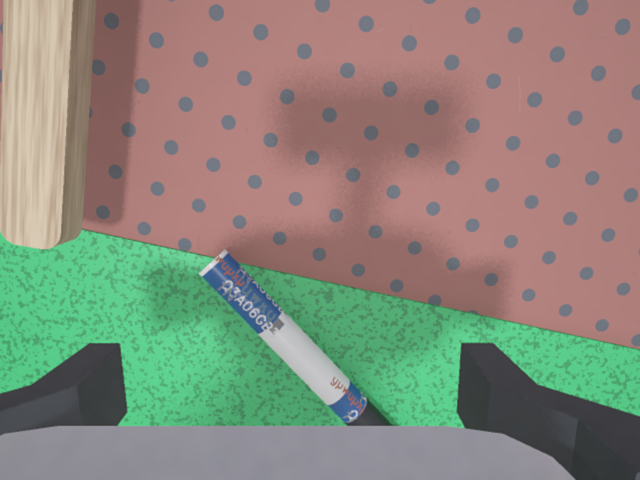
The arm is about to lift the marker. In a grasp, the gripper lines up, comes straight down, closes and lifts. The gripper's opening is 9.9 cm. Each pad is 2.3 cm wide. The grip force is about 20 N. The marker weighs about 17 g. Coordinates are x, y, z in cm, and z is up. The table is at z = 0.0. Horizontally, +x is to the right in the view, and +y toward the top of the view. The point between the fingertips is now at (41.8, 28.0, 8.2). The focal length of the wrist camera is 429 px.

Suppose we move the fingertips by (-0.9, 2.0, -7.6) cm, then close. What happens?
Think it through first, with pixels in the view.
Open fingertips: (175, 253) and (390, 252)
Their height above the table: 0.6 cm
Way in: clear.
The fingers overlap it by 1.1 cm from their tips.
Width at the pads: 2.4 cm
Once gripped, the pads press on it head-on.
Weight: about 17 g
Center of mass: (314, 367), 6.6 cm horizontally from the middle of where it's gripped
The pads can hold that.
Answer: It's held firmly, and lifts cleanly.

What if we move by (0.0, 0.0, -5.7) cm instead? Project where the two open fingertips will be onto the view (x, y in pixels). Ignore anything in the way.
(184, 309) and (417, 308)
